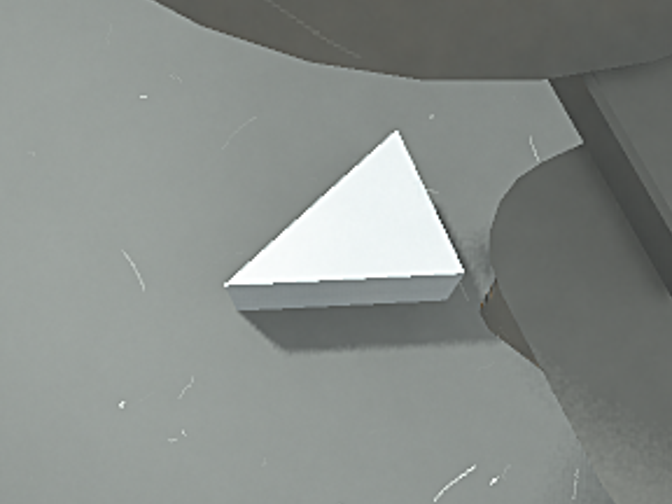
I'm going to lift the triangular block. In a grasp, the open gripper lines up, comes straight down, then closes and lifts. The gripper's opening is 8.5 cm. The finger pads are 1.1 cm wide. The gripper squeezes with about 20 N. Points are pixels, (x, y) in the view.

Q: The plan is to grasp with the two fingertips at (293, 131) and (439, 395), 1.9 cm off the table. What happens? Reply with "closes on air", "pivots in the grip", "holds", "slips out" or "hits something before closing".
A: holds
